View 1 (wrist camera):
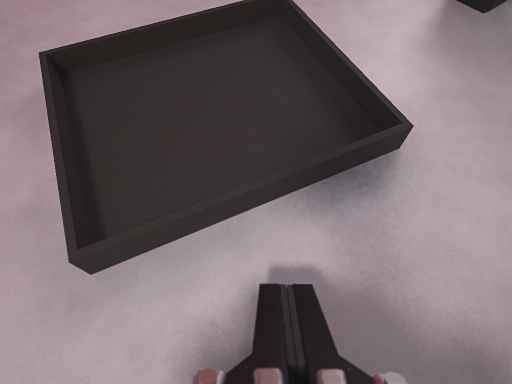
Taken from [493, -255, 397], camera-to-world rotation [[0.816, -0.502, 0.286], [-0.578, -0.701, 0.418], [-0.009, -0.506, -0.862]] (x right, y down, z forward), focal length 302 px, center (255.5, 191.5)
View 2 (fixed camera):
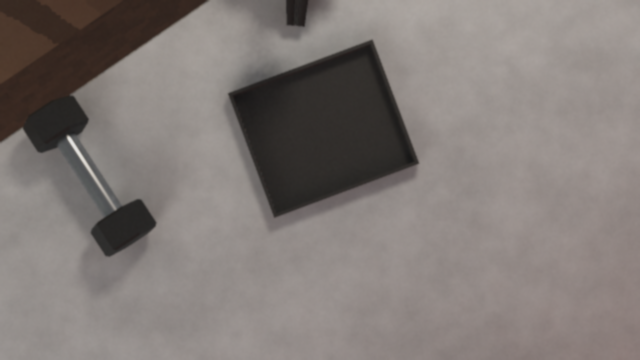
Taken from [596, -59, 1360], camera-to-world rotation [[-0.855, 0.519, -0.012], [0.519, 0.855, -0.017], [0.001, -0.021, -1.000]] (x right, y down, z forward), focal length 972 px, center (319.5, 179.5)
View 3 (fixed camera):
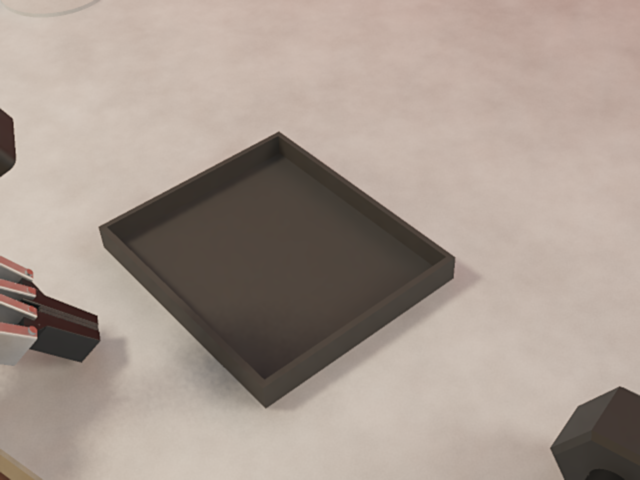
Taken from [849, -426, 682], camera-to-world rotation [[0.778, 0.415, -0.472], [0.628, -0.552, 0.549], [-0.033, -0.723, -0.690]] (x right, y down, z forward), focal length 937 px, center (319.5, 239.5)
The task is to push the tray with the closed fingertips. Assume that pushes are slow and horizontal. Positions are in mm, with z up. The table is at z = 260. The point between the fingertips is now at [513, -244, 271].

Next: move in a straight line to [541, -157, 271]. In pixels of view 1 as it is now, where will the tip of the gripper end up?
[227, 137]

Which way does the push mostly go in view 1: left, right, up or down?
up

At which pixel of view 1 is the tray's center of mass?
[211, 104]

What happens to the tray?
It slides along with almost no turn.

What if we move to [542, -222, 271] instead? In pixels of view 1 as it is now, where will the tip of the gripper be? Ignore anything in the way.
[306, 226]
